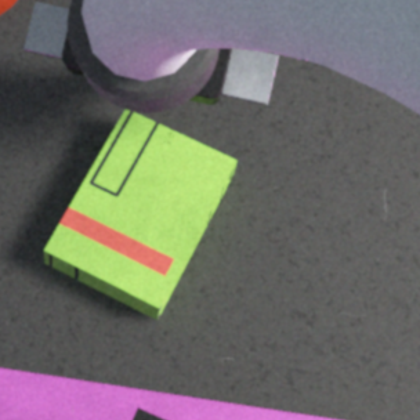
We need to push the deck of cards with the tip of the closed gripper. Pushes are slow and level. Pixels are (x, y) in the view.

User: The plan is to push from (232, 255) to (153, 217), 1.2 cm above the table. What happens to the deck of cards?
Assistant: It slides along with almost no turn.

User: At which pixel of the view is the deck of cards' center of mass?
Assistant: (141, 211)

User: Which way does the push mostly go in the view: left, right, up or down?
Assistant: left
